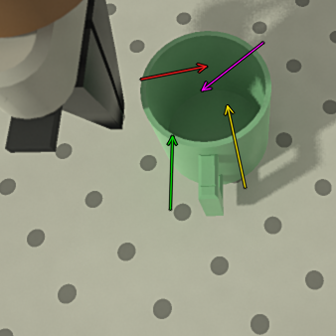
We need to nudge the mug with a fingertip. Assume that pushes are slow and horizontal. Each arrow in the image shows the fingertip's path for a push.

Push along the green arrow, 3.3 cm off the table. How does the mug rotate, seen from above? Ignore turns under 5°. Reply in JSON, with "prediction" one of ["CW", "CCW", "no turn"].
{"prediction": "CW"}
